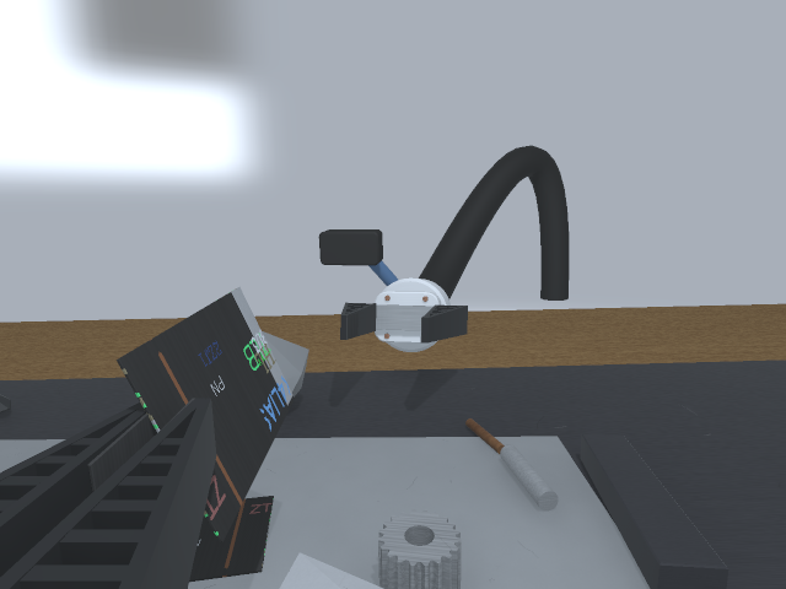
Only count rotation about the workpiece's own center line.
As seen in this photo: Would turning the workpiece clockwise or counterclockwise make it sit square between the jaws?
clockwise
